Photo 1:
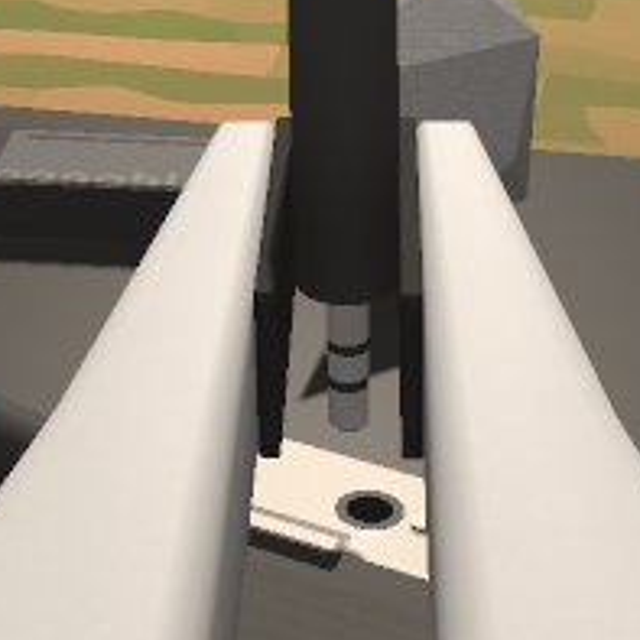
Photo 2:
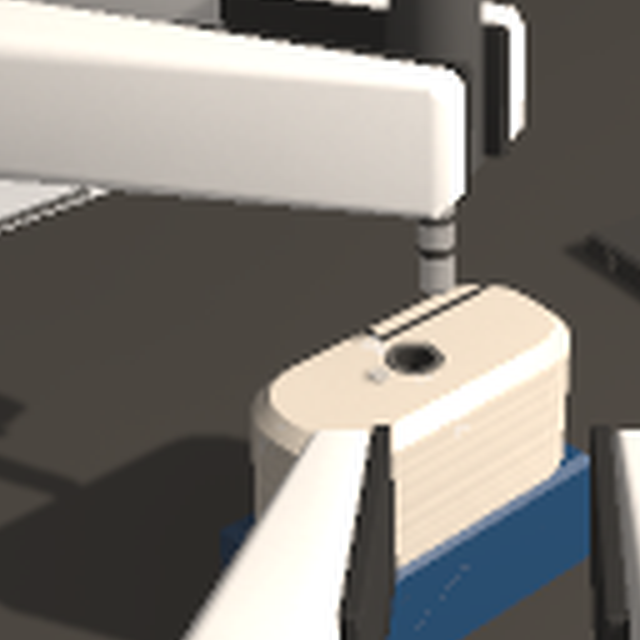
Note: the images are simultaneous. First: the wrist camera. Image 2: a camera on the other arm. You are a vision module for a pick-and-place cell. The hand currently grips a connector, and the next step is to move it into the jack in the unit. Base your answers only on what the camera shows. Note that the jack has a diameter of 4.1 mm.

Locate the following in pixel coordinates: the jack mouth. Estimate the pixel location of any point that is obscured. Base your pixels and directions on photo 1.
(369, 509)

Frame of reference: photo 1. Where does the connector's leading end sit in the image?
(348, 424)

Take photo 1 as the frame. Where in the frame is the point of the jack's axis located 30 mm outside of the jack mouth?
(383, 188)

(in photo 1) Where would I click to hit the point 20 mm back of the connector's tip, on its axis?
(345, 214)

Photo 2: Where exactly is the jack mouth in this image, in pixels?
(414, 358)

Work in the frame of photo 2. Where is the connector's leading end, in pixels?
(436, 289)

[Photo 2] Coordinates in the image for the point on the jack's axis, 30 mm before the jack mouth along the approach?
(419, 89)

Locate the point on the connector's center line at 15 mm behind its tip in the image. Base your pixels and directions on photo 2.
(436, 151)

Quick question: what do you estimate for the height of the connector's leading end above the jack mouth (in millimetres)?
7.4

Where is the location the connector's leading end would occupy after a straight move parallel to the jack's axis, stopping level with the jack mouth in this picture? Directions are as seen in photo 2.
(434, 351)

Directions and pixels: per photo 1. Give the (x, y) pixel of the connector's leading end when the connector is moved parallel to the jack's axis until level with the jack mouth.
(346, 499)

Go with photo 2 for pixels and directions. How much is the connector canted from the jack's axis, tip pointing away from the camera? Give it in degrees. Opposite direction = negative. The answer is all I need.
-3.3

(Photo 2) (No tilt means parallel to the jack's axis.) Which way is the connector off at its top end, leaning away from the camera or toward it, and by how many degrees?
Away from the camera, 3.3°

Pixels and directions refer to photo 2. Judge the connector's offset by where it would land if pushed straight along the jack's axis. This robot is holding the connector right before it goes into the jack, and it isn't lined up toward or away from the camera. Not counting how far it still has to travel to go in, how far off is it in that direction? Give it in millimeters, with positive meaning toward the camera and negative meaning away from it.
-1.4 mm

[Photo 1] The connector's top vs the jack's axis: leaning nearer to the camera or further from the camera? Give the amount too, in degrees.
2.7 degrees nearer
